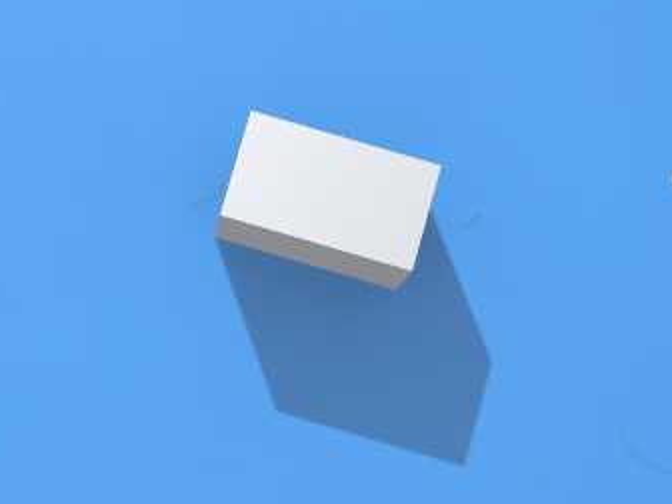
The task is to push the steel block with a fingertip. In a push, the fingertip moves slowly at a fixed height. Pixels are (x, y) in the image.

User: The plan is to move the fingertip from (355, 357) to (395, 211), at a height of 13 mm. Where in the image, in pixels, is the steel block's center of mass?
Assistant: (324, 202)

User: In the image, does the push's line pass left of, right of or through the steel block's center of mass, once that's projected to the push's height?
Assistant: Right of it

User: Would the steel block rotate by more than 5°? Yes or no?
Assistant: Yes
